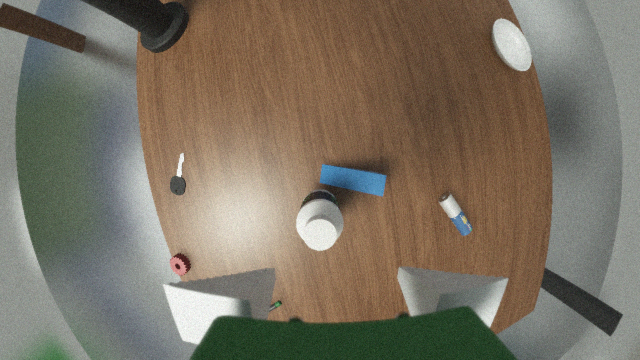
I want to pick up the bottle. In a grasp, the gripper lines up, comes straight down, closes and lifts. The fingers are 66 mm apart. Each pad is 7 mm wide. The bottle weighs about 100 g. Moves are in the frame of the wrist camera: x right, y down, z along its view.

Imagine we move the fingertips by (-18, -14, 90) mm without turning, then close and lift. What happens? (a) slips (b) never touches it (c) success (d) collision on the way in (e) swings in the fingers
c

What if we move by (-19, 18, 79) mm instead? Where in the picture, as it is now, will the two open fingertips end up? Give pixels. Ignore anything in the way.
(271, 257) and (346, 258)

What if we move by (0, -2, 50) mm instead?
(287, 244) and (376, 244)

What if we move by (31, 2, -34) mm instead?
(339, 311) and (479, 292)

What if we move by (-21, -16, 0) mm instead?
(235, 243) and (361, 246)

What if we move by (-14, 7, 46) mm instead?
(269, 257) and (359, 258)

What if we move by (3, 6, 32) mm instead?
(288, 263) and (386, 262)

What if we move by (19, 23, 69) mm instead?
(314, 267) and (391, 265)

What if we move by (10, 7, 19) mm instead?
(298, 273) and (403, 270)
